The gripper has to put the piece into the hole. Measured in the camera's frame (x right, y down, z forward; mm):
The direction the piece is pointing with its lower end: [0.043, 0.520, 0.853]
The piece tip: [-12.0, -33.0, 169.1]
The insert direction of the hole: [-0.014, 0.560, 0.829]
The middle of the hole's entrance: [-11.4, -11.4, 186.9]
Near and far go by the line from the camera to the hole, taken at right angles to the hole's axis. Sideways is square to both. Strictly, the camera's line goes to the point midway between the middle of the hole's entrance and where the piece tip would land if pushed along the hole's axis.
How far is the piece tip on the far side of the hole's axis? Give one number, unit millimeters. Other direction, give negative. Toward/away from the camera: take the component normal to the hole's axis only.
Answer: 8
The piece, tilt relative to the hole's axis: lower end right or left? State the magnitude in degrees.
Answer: right, 3 degrees
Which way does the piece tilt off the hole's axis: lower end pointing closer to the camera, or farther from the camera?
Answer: farther
